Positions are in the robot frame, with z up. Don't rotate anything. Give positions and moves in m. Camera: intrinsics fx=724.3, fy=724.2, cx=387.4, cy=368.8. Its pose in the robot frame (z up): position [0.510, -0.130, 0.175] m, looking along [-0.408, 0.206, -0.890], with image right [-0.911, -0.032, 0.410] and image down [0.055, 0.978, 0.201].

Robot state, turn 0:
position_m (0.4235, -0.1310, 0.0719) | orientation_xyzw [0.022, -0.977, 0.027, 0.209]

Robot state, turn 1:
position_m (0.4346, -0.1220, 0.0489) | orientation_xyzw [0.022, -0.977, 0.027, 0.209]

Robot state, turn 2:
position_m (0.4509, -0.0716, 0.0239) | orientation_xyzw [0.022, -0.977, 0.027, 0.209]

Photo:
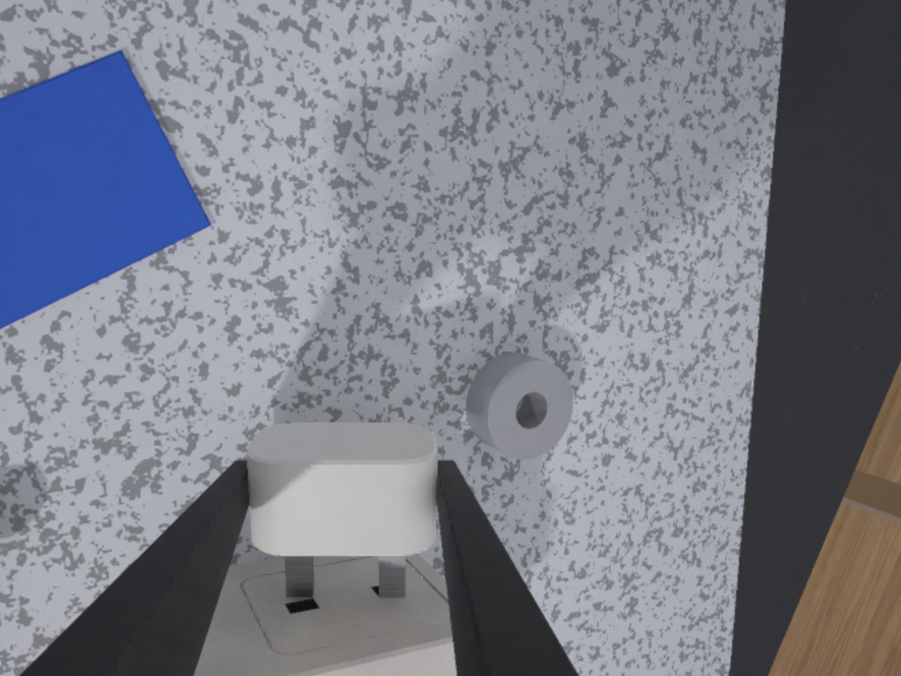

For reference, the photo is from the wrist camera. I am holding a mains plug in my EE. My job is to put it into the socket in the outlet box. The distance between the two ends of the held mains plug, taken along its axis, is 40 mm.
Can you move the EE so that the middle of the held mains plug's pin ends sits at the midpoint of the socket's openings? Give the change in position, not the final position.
(0.0001, 0.0007, 0.0002)

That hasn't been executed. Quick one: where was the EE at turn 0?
(0.4235, -0.1310, 0.0719)

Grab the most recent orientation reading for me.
[0.022, -0.977, 0.027, 0.209]
